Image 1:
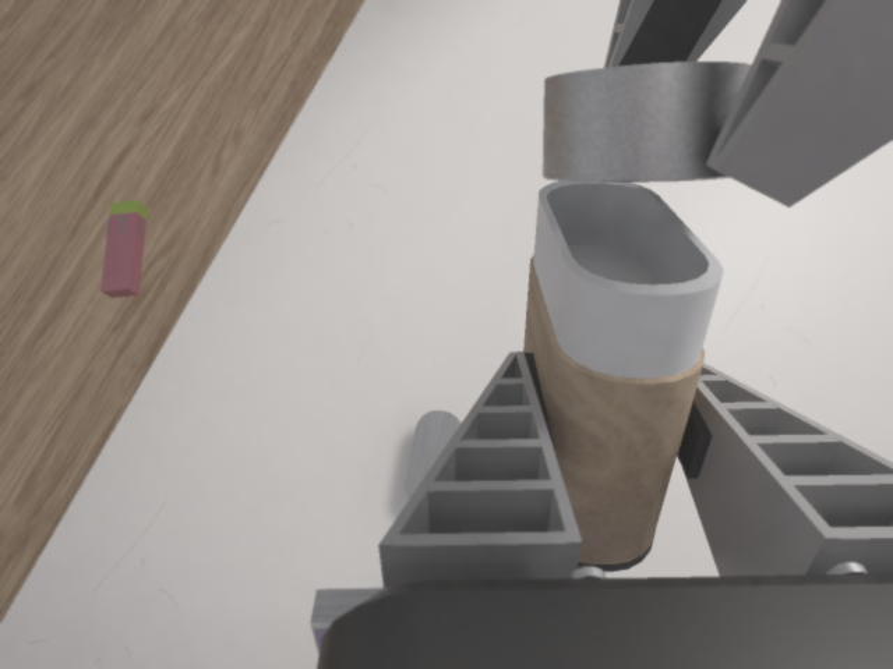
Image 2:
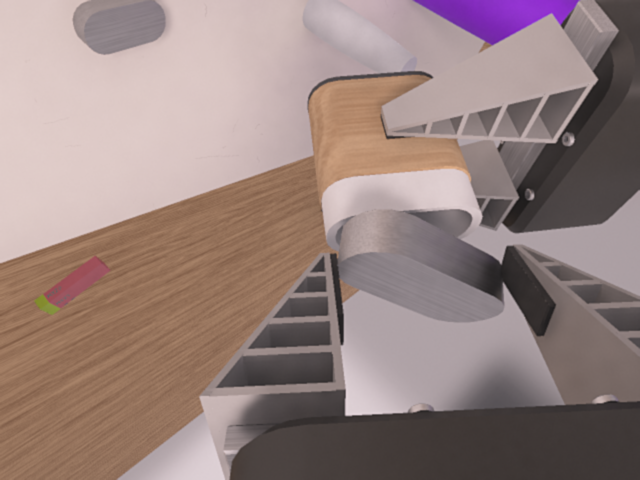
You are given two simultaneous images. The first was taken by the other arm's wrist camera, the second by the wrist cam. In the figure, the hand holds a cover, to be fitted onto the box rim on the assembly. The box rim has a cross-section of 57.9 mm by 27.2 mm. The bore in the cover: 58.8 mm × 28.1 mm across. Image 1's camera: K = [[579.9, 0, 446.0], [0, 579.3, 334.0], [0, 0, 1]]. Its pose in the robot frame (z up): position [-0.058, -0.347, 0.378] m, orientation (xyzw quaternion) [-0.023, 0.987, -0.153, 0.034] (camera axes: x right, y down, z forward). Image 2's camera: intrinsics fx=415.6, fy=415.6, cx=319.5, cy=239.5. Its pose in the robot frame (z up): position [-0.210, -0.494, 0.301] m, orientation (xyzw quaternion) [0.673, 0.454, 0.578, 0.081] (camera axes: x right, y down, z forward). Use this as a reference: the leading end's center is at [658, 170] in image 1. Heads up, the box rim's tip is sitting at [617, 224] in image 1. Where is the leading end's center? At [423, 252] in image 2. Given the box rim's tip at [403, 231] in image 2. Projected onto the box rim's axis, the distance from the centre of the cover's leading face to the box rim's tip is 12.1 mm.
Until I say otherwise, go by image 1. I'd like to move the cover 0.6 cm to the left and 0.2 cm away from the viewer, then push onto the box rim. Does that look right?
No. Swing the cover's rear end 6° to the right and 14° toward the viewer, pivoting on its leading end. Roll it 31° anticlockwise, as seen from its rear end. Then make that move, and slide it straight on.
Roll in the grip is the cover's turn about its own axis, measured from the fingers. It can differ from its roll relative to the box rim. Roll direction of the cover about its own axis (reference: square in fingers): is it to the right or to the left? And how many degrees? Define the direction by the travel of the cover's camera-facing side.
Left, 31°
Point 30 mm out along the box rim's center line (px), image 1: [643, 62]
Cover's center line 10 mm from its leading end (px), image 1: [663, 113]
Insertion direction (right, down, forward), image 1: [0.01, 0.84, 0.55]
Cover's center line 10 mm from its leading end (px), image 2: [421, 277]
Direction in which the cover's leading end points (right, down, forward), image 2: [0.16, -0.86, 0.49]
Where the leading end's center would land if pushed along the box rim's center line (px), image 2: [415, 223]
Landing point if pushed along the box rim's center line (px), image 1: [646, 231]
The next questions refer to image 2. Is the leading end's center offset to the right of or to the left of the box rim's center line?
Right
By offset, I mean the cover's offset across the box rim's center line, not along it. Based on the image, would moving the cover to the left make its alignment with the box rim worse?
No
